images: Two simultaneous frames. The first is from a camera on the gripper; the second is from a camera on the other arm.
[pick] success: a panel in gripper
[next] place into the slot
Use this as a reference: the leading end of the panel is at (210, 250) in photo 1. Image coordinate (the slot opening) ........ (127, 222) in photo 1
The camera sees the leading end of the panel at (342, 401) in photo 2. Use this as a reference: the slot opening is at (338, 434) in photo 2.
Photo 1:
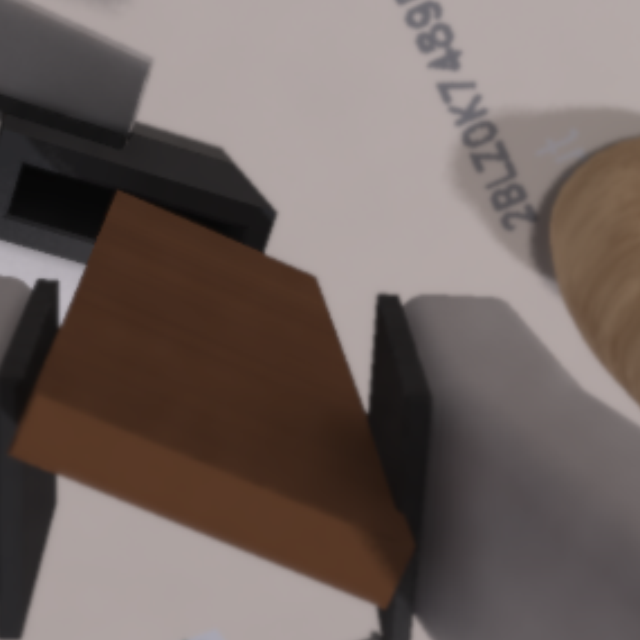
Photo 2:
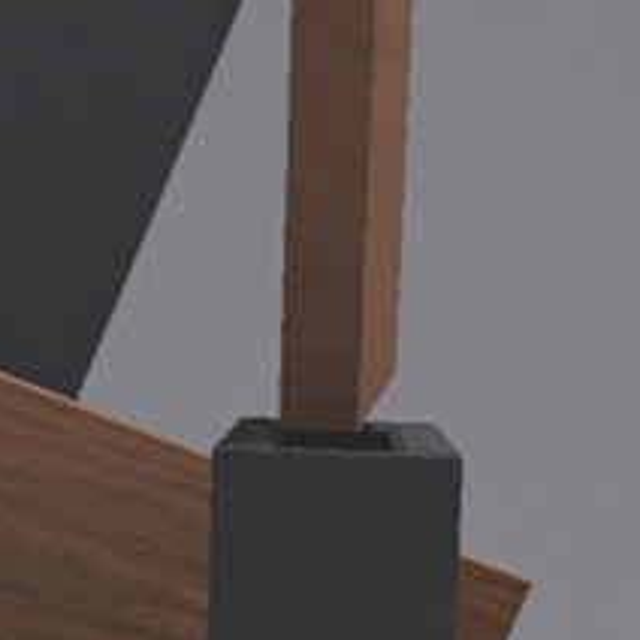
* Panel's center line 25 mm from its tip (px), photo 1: (210, 295)
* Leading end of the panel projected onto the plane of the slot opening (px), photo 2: (341, 425)
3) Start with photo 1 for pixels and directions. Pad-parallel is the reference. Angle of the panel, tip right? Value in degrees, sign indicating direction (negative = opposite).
-1
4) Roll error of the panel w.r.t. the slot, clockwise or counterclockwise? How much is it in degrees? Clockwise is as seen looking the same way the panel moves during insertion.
6 degrees clockwise
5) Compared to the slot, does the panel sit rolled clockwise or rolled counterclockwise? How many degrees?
6 degrees clockwise
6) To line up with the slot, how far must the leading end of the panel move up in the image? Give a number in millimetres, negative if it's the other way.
3.0
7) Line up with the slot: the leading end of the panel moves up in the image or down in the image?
Up
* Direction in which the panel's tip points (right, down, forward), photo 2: [-0.04, 0.95, 0.30]
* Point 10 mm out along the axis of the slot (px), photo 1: (132, 239)
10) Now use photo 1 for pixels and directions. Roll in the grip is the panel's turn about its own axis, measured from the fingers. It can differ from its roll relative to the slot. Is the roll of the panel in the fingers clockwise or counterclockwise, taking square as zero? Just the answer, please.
Clockwise
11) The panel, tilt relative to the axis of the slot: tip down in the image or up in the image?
Down
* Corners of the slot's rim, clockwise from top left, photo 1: (22, 162), (245, 229), (228, 279), (6, 214)
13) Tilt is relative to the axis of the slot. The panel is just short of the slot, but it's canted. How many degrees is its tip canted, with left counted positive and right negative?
-6°
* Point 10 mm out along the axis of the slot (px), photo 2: (345, 235)
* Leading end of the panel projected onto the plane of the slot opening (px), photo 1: (208, 248)
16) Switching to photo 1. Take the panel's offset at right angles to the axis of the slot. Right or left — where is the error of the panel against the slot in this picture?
Right
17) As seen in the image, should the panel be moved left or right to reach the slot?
Left
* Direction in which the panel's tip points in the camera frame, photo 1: [-0.03, -0.23, 0.97]
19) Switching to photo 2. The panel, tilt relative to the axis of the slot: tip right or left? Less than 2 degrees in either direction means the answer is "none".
none
